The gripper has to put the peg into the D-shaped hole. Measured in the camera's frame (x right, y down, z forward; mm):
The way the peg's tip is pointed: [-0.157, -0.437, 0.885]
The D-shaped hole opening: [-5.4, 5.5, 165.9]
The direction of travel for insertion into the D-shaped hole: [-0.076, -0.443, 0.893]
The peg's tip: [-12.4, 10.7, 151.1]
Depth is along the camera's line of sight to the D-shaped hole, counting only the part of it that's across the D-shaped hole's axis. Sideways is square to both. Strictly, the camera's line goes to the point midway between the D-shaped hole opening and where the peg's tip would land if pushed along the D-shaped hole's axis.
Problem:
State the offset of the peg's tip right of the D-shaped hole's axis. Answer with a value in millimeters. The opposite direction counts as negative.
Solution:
-8.1

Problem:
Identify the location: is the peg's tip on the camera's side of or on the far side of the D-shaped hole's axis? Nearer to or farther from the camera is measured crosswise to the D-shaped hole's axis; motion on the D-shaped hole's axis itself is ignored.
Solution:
camera's side

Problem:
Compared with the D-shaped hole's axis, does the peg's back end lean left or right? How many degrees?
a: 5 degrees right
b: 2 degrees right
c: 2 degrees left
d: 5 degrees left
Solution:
a
